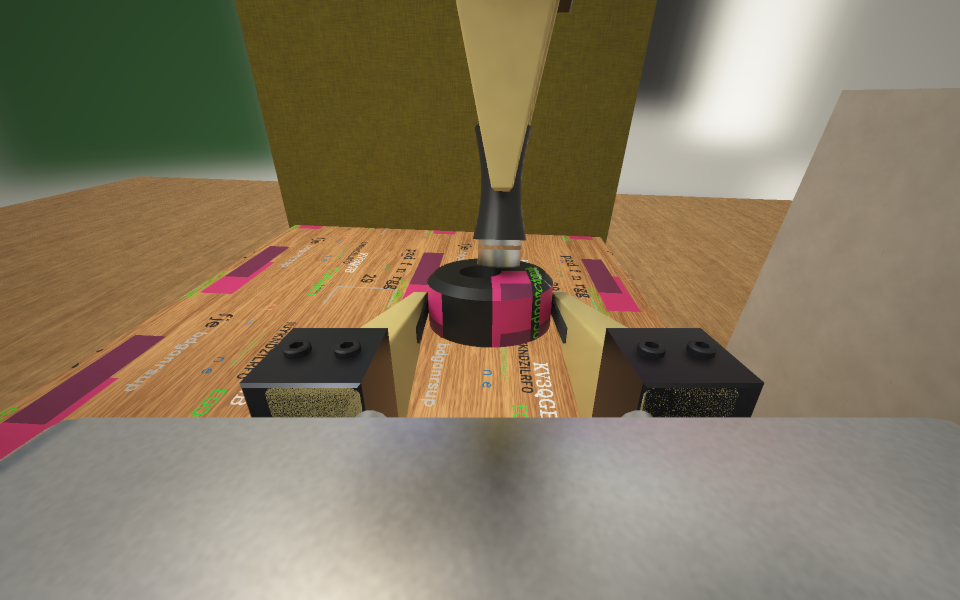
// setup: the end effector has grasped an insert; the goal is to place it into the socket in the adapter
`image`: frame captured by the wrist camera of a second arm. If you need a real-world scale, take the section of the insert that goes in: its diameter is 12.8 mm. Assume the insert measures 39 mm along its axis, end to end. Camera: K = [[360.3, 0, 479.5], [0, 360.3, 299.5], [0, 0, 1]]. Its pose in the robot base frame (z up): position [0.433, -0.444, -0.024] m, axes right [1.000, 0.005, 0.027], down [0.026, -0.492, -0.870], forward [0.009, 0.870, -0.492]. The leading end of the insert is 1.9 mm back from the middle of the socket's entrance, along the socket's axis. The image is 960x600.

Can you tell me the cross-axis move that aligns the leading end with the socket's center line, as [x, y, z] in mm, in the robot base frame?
[-5.6, 1.1, -0.3]
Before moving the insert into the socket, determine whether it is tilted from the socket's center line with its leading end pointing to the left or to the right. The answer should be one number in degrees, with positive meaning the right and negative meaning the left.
-1
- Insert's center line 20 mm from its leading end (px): (500, 198)
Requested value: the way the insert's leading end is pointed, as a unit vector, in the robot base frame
[0.01, -0.33, -0.94]
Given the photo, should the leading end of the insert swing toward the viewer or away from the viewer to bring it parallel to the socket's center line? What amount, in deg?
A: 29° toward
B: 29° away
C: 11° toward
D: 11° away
D
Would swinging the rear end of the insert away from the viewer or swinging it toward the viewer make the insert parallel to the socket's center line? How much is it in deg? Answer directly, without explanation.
Toward, 11°
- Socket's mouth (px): (480, 271)
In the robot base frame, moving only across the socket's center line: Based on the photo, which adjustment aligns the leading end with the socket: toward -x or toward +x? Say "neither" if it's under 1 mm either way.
-x
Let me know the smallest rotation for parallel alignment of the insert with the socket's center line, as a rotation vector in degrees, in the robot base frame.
[11, -1, 0]
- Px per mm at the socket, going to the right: 3.3
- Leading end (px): (498, 266)
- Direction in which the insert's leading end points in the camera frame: [-0.02, 0.98, 0.17]
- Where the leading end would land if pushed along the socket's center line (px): (498, 272)
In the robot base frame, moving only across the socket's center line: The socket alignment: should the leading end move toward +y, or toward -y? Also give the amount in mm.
+y, 1.1 mm
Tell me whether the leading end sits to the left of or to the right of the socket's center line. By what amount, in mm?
Right, 5.7 mm
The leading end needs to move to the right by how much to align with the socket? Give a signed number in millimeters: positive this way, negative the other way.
-5.7
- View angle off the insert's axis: 85°
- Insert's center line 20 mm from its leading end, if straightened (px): (500, 197)
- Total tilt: 11°
